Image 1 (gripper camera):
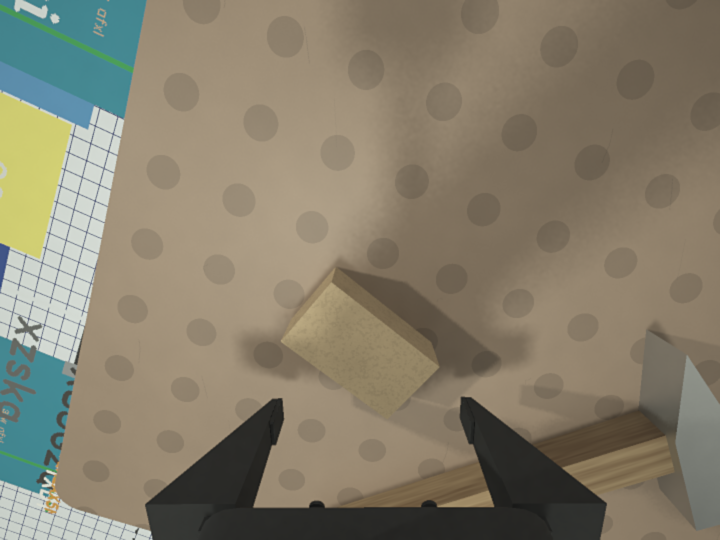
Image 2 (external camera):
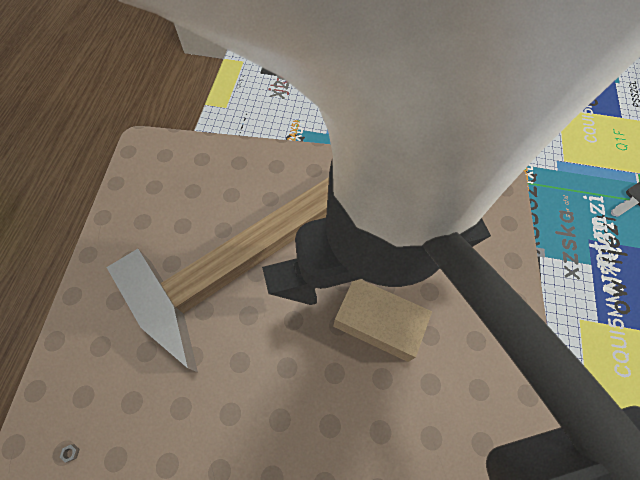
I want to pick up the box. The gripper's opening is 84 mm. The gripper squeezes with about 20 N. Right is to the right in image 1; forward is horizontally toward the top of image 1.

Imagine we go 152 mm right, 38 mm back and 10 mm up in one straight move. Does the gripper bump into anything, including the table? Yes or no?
No
